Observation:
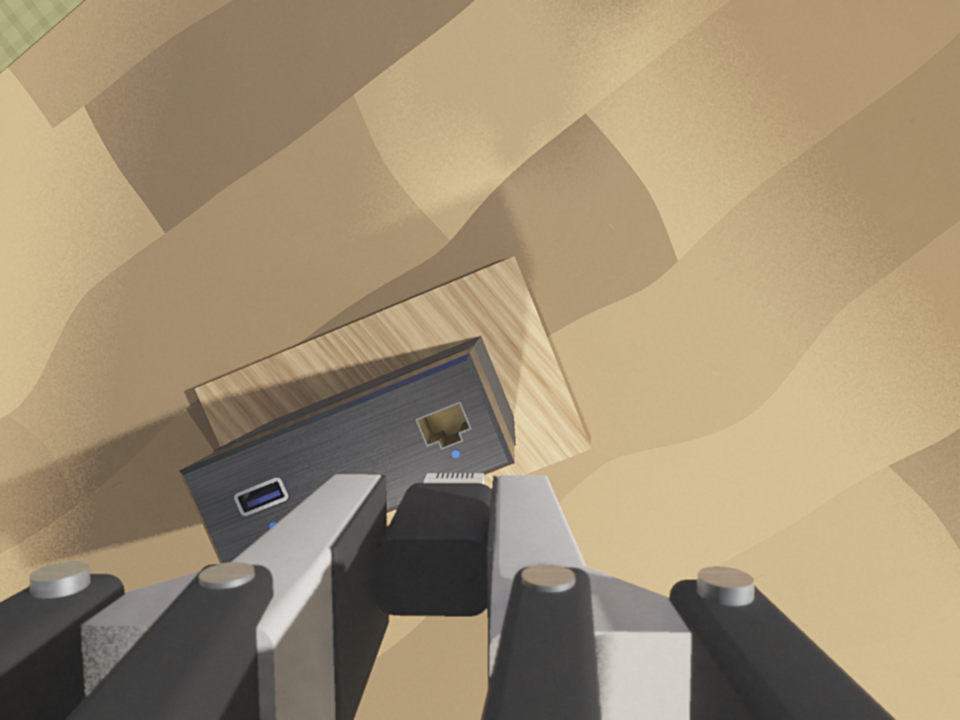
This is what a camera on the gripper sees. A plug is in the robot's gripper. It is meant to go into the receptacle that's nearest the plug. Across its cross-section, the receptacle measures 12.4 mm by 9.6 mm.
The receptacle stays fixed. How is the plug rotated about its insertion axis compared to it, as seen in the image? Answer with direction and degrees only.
clockwise 22 degrees
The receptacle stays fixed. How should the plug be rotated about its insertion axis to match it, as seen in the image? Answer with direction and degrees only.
counterclockwise 22 degrees
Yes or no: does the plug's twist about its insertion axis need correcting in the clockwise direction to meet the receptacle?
No
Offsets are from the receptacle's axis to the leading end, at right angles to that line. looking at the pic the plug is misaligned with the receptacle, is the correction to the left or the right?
to the left
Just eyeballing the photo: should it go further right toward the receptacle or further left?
It should go further left.
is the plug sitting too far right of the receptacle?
yes
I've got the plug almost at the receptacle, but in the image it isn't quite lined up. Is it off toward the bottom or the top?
bottom
